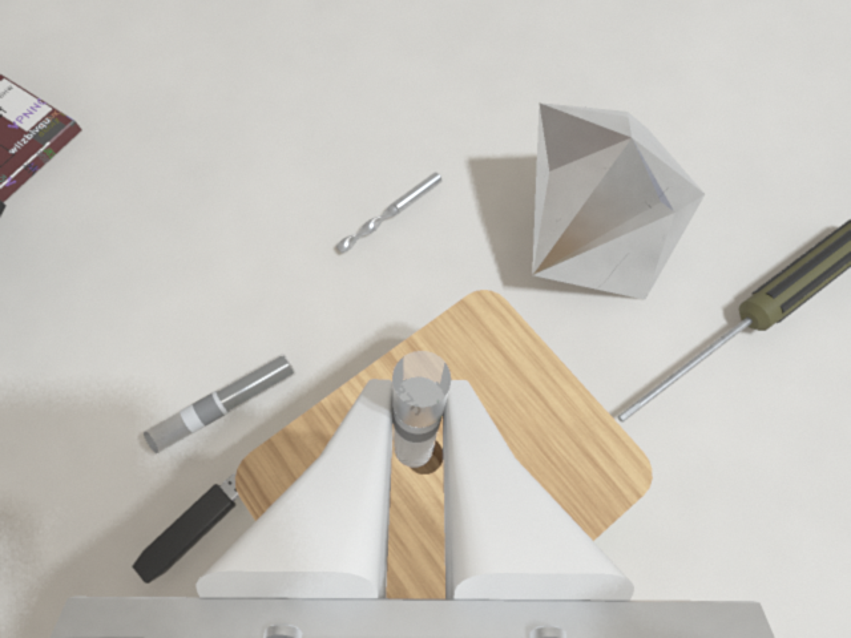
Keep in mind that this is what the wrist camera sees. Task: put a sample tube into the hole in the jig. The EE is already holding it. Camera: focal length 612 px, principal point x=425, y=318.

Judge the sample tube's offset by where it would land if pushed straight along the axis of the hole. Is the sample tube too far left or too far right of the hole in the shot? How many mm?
Left, 3.2 mm
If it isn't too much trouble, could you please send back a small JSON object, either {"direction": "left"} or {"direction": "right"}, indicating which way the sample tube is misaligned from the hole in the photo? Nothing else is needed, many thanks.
{"direction": "left"}
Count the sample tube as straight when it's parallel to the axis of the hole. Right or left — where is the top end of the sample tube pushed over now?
It is pushed over to the right.
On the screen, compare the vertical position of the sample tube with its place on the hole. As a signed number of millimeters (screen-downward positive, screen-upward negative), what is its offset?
+1.4 mm
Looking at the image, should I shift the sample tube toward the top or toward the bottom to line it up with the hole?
Shift it toward the top of the image.
